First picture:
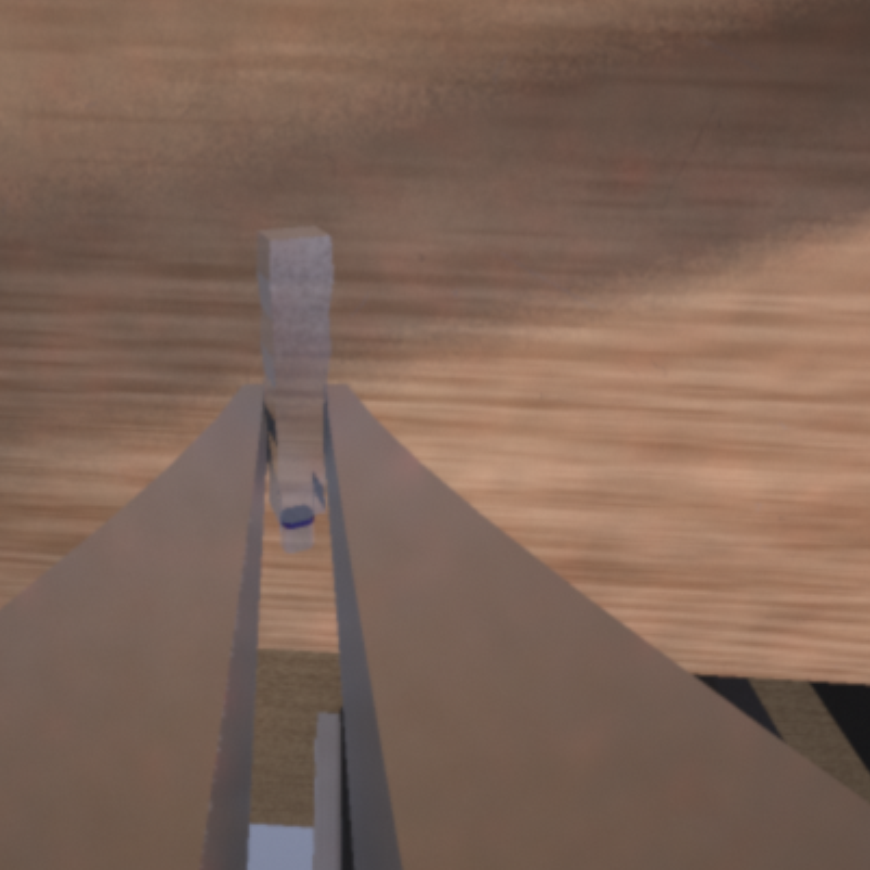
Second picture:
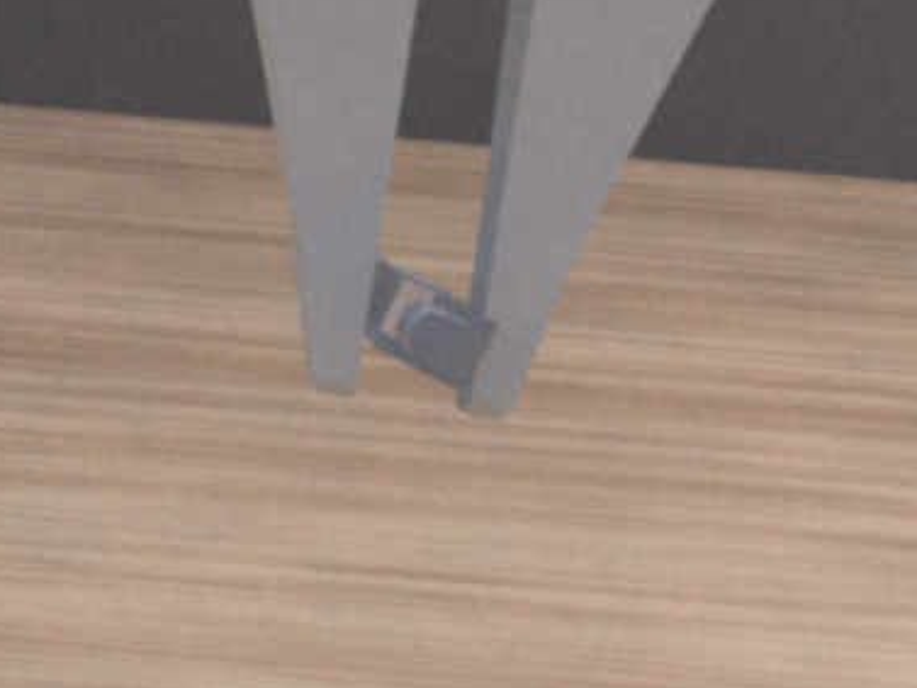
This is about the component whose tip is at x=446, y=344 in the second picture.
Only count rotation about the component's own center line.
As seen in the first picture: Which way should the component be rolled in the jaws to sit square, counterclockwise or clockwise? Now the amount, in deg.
Clockwise, 18°
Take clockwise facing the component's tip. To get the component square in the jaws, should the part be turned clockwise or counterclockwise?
Counterclockwise
